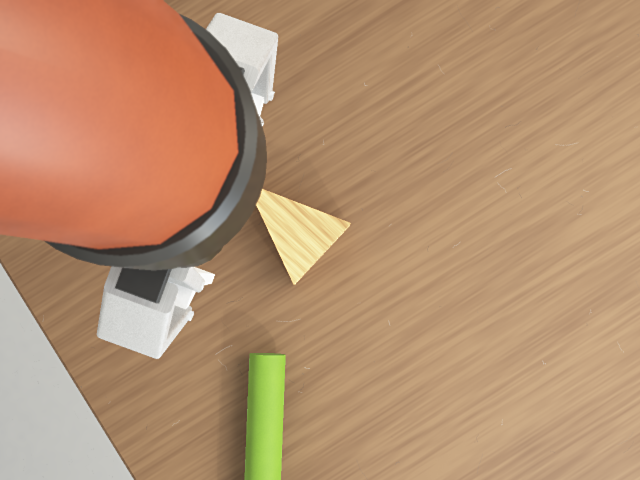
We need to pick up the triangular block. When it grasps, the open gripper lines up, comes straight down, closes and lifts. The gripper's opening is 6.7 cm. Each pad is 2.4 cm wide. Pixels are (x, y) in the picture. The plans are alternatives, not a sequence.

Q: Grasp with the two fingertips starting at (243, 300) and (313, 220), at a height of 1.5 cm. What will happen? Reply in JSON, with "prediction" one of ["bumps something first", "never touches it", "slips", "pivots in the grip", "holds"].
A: {"prediction": "bumps something first"}

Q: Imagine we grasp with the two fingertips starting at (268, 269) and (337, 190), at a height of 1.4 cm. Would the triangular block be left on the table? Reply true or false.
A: false

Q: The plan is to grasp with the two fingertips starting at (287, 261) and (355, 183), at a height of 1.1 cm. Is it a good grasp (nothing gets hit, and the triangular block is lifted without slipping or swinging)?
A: No.

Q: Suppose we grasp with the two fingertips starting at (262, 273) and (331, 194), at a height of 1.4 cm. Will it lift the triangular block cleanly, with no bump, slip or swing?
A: Yes.

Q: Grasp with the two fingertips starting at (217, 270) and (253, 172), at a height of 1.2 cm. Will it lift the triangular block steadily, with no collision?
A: Yes.

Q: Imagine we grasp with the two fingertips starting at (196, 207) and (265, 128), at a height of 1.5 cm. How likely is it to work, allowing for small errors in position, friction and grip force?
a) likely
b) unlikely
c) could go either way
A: b
